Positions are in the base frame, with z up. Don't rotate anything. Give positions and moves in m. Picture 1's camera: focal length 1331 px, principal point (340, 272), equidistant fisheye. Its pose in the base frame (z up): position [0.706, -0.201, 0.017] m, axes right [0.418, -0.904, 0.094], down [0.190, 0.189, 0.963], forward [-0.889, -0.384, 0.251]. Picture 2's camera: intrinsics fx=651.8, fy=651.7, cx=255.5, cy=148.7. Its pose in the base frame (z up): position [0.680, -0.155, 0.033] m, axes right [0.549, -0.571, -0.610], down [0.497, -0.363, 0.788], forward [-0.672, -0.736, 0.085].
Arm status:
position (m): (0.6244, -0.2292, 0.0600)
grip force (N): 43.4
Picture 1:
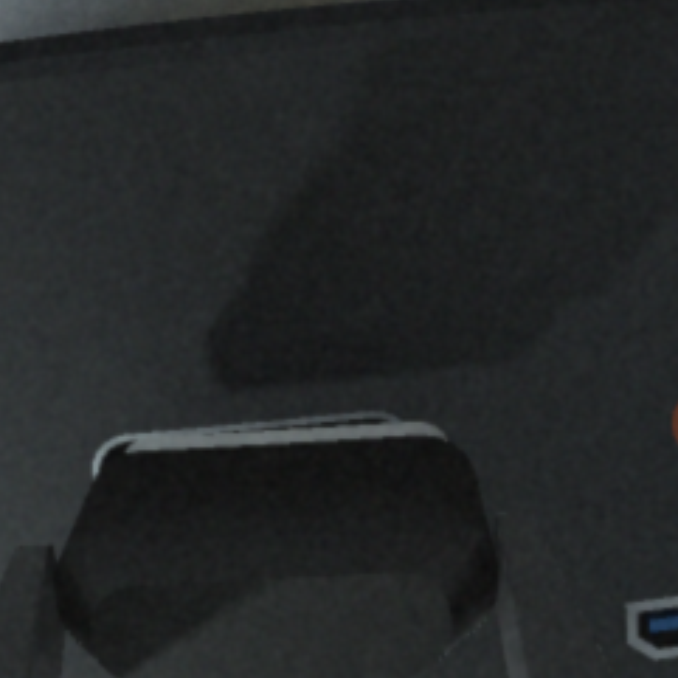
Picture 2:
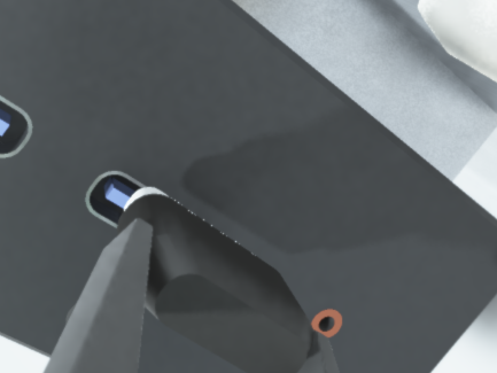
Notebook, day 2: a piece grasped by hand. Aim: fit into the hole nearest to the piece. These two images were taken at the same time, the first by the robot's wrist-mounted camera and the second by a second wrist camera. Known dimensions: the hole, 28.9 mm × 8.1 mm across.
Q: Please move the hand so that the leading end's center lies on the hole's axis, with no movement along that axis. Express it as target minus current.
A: (-0.0013, 0.0031, 0.0033)

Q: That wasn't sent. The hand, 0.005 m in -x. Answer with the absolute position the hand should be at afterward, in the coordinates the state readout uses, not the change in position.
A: (0.6194, -0.2292, 0.0600)
